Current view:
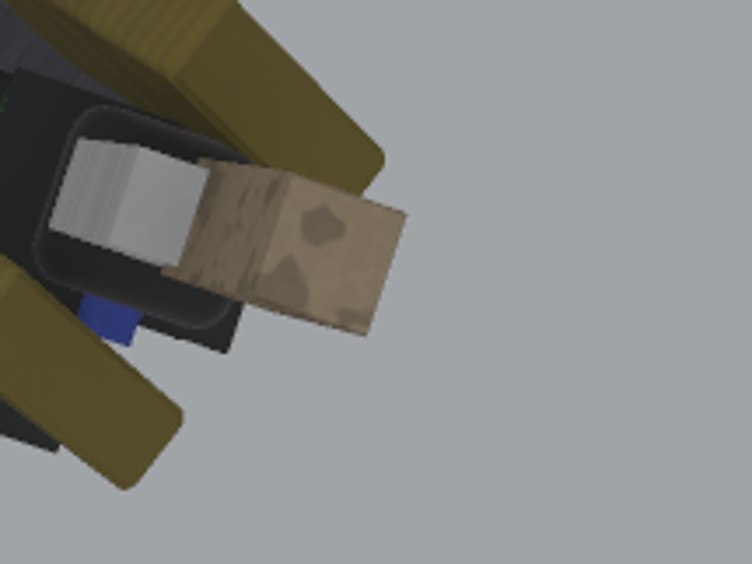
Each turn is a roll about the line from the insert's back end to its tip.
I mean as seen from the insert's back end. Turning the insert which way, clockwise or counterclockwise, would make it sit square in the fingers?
counterclockwise

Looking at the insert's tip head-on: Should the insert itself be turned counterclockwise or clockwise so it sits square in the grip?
clockwise
